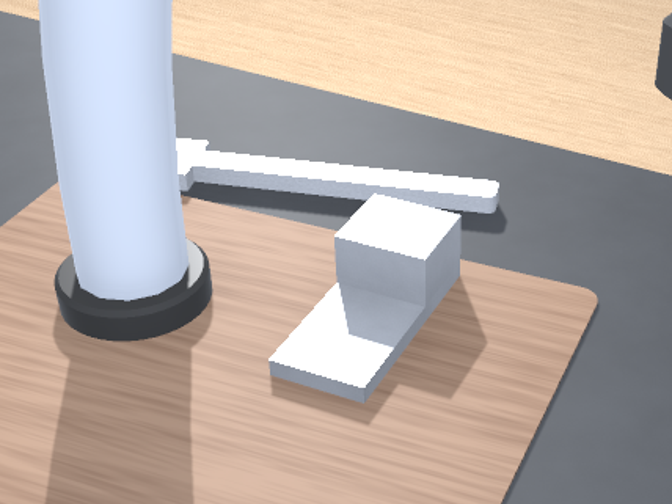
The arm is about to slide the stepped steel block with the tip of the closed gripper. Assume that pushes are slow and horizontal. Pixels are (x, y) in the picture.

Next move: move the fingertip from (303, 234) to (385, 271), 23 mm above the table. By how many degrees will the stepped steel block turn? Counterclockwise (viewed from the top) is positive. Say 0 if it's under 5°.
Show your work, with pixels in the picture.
In the picture, it goes mostly right.
The center of mass is at (386, 278). Projected to the push's height, it's at (385, 270).
The push's line passes through the center of mass.
Pushing right, through the center of mass, slides it with almost no turn.
Answer: 0
